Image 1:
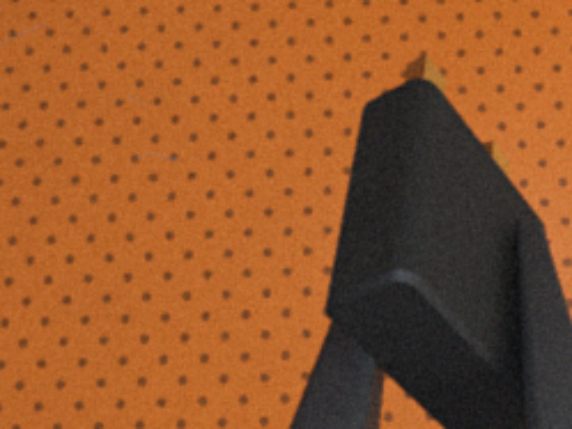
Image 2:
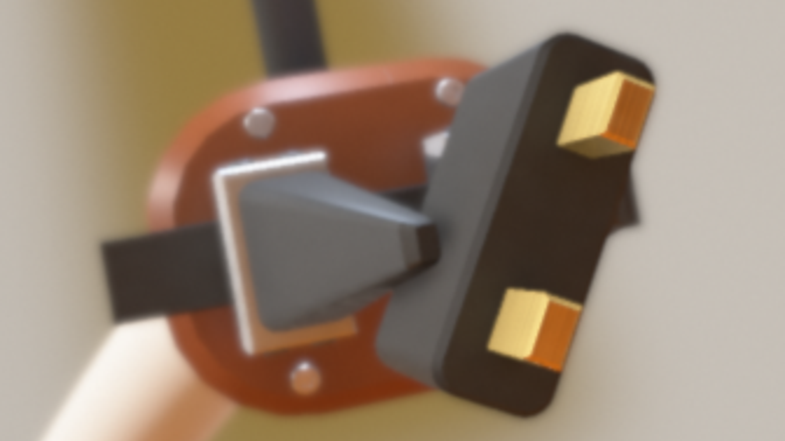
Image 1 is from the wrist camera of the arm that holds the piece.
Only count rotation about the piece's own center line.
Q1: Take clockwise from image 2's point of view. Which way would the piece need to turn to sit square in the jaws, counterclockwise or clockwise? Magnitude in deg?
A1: counterclockwise, 30°

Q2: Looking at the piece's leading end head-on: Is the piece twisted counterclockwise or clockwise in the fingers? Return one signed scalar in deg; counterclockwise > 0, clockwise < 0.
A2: -30
